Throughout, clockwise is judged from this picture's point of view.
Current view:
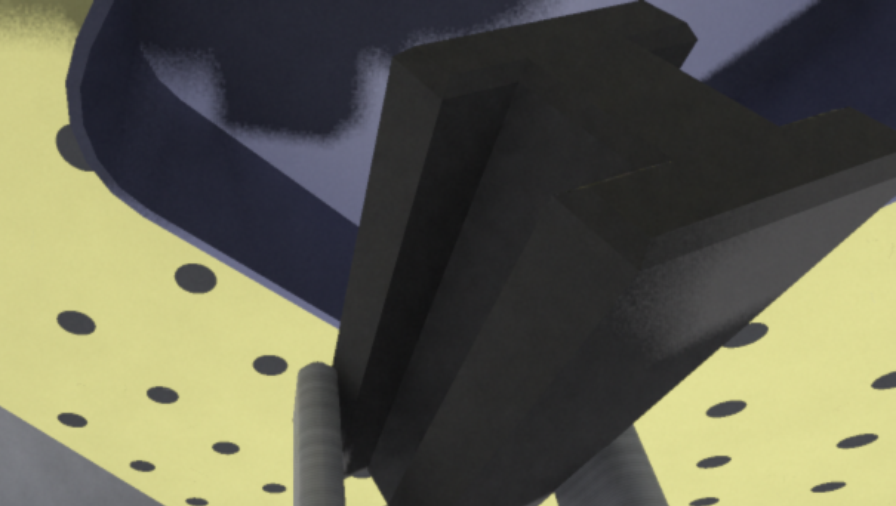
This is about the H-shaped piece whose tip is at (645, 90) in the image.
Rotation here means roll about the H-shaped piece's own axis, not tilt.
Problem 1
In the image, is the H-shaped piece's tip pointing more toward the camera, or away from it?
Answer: Toward
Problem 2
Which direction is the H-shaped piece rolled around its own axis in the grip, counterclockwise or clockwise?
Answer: Counterclockwise
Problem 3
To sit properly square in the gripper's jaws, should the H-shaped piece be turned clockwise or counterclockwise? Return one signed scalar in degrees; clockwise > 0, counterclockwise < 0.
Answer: 24.8
